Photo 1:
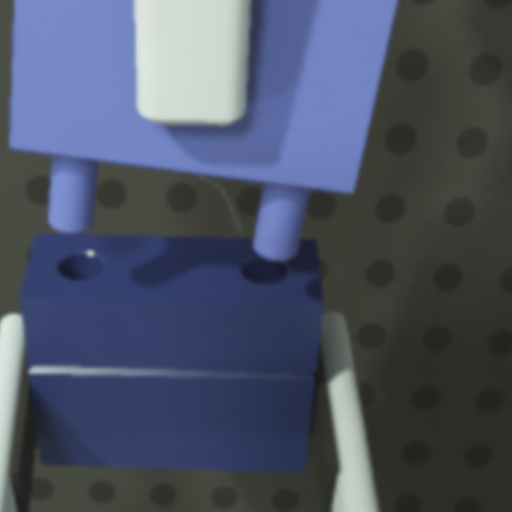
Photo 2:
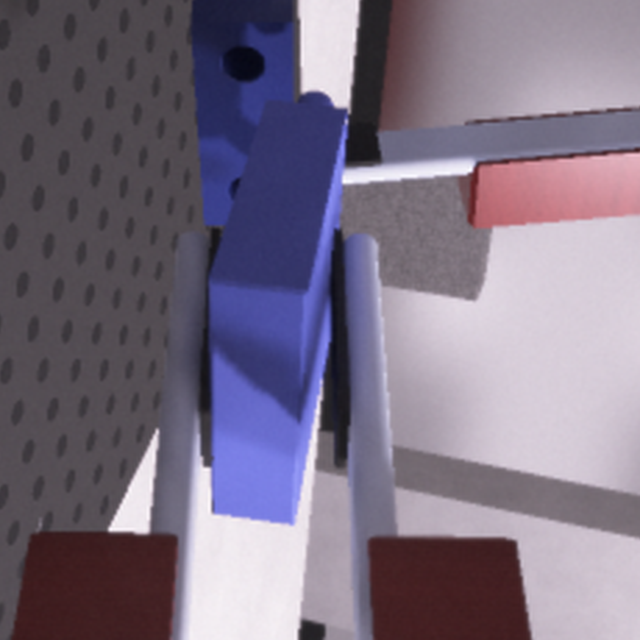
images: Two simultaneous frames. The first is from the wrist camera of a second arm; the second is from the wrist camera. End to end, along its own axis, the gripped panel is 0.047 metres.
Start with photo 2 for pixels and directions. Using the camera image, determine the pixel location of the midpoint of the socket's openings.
(245,131)

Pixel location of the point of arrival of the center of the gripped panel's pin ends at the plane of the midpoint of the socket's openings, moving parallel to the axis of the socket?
(310,129)

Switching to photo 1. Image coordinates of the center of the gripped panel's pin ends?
(172,240)

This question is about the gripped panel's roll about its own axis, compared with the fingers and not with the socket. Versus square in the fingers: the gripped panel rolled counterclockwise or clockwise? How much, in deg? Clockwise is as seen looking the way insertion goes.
Clockwise, 1 deg

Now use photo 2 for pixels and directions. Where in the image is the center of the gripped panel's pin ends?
(311,177)

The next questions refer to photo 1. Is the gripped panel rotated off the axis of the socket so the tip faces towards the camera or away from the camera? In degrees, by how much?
Towards, 8 deg

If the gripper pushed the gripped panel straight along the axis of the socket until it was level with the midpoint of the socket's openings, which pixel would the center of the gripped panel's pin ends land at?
(172,314)

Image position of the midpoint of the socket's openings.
(173,267)

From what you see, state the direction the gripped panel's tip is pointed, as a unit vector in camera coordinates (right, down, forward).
[-0.11, 0.83, 0.55]

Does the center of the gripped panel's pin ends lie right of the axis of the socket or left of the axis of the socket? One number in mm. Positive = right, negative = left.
0

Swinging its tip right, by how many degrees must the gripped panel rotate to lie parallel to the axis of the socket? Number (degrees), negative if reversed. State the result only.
7

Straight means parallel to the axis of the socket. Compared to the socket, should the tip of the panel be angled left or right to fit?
Right.

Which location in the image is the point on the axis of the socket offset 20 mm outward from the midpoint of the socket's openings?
(172,125)

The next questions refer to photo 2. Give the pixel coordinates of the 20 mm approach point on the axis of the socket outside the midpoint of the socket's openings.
(241,224)

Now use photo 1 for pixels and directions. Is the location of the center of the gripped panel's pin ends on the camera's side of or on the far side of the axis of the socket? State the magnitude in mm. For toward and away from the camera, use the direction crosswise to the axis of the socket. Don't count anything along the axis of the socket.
Camera's side, 9 mm

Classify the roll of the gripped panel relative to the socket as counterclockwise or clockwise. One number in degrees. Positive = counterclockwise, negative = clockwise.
-2

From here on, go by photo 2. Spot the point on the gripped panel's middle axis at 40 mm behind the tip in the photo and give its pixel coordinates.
(264,373)

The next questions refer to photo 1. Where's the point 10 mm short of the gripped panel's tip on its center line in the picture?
(183,156)

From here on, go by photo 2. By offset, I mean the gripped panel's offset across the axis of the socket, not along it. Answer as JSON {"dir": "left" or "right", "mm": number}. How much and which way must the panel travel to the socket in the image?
{"dir": "left", "mm": 9}

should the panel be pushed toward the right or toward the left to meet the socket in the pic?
toward the left
